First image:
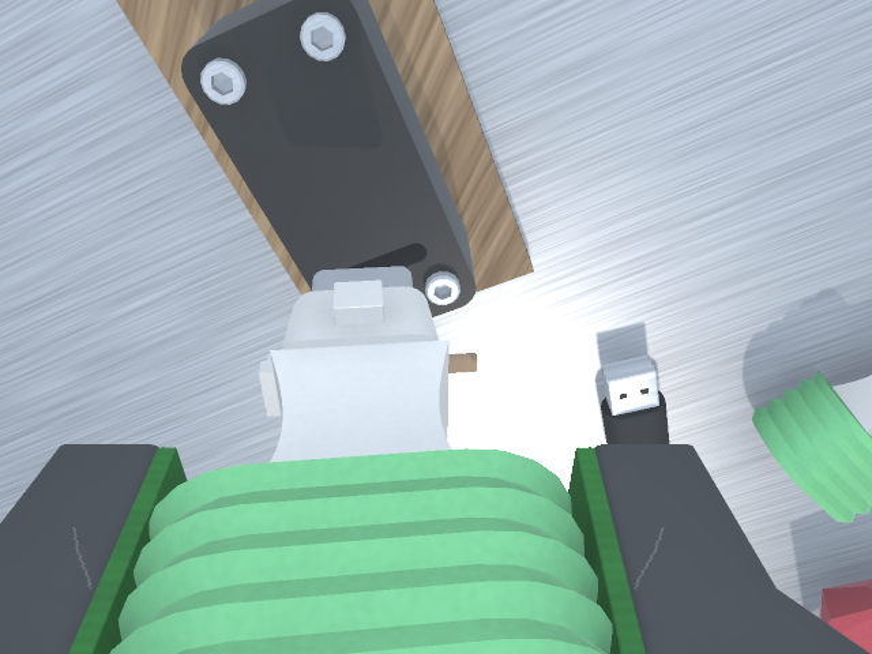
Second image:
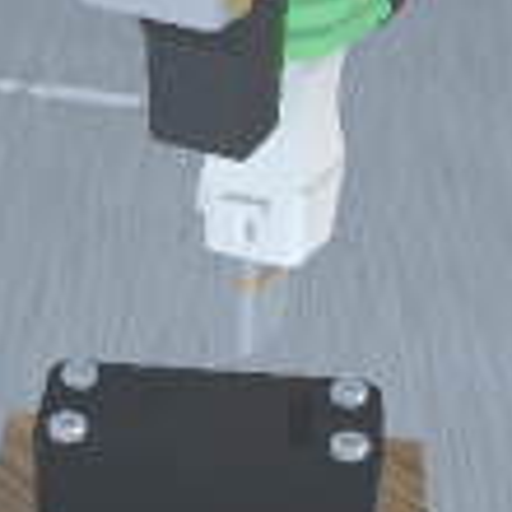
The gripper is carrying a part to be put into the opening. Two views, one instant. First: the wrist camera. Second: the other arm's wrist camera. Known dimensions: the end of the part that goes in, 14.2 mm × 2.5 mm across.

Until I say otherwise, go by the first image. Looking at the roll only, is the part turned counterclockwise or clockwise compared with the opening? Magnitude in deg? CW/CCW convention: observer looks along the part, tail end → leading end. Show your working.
Across its leading end, its midline runs from (316, 277) to (407, 272)
Matched to the opening, that would run from (321, 291) to (404, 258)
So it's rolled about 22° clockwise
So: Clockwise, 22°
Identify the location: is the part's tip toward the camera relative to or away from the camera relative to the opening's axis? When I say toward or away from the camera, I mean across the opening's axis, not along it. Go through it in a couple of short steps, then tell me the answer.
The first image: leading end at (362, 275), opening at (383, 264)
The second image: leading end at (260, 337), opening at (299, 418)
Let g be the gap along the axis, d the offset away from the first image's camera, and s the offset to the right in the first image
s ≈ -3.2 mm
In the first image it looks 1.7 mm out along the axis: 0.51 g + 0.86 d + 0.02 s = 1.7
In the second image it looks 11.9 mm out along the axis: 0.84 g - 0.24 d + 0.49 s = 11.9
Solving: g = 14.2 mm, d = -6.4 mm
So: Toward
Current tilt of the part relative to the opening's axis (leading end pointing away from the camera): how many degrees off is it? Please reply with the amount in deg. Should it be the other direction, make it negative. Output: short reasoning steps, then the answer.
If it were straight, the part would be seen about 32° from end-on
It's seen about 30° from end-on
Its tail end leans 32 - 30 = 2° toward the camera, so its leading end points away from the camera
So: 2
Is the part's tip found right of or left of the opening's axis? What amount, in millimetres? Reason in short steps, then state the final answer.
Leading end at (362, 275), opening at (383, 264)
Gap along the axis ≈ 14.3 mm
Pushed straight in, it lands at (366, 229)
Its miss has a component of 19.6 px left
Scale that way ≈ 6.06 px/mm
Offset = 19.6 / 6.06 = 3.2 mm
So: Left, 3.2 mm
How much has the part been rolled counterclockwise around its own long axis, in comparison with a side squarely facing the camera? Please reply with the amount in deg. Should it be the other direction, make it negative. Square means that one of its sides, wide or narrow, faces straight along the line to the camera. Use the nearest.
3
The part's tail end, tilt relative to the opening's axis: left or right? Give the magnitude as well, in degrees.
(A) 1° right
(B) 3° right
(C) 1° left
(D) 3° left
B
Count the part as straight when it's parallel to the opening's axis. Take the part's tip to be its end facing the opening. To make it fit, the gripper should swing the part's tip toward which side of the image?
Right
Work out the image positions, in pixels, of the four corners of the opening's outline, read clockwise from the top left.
(338, 271), (421, 240), (429, 258), (348, 288)
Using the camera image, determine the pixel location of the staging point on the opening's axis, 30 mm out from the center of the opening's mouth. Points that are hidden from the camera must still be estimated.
(379, 380)
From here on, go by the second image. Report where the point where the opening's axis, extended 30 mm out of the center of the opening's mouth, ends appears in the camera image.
(317, 248)
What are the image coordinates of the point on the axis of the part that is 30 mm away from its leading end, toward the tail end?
(275, 148)
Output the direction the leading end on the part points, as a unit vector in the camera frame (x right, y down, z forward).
[-0.02, 0.79, 0.61]
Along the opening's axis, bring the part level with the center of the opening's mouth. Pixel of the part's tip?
(254, 414)
